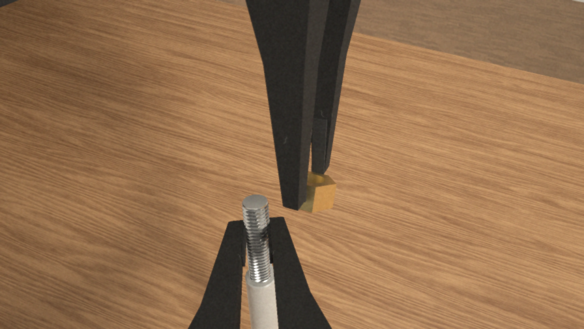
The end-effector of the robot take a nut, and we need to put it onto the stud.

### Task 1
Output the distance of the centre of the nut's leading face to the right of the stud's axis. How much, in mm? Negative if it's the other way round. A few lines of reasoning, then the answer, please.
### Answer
Leading end at (306, 201), stud at (255, 201)
Gap along the axis ≈ 4.9 mm
Pushed straight on, it lands at (305, 211)
Its miss has a component of 50.5 px to the right
Scale that way ≈ 2.33 px/mm
Offset = 50.5 / 2.33 = 21.7 mm
=> 21.7
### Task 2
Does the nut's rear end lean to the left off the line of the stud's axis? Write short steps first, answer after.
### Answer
Leading end at (306, 201)
10 mm back along its center line: (309, 178)
If it were straight, that would be at (306, 180)
The difference has a component of 3.4 px to the right
At about 2.51 px/mm, that's 3.4 / 2.51 = 1.4 mm
Its rear end leans asin(1.4 / 10) = 8° that way, so its leading end points to the left
=> no
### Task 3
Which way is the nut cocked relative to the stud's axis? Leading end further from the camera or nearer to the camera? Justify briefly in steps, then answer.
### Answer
Leading end at (306, 201)
10 mm back along its center line: (309, 178)
If it were straight, that would be at (306, 180)
The difference has a component of 2.8 px further from the camera
At about 1.3 px/mm, that's 2.8 / 1.3 = 2.2 mm
Its rear end leans asin(2.2 / 10) = 13° that way, so its leading end points nearer to the camera
=> nearer
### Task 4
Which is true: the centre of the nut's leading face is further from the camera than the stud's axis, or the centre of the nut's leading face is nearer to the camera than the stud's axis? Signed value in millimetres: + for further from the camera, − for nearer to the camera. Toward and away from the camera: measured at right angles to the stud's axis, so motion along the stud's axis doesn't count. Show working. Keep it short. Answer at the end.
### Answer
Leading end at (306, 201), stud at (255, 201)
Gap along the axis ≈ 4.9 mm
Pushed straight on, it lands at (305, 211)
Its miss has a component of 12.0 px nearer to the camera
Scale that way ≈ 1.38 px/mm
Offset = 12.0 / 1.38 = 8.7 mm
=> -8.7
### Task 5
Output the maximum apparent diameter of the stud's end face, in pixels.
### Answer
26 px
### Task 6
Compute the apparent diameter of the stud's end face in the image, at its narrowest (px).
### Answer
15 px
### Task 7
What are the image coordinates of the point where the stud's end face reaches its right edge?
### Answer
(268, 200)
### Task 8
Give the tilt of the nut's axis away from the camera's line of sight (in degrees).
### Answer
69°
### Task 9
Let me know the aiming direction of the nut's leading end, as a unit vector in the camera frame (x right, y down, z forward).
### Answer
[-0.12, 0.97, 0.23]
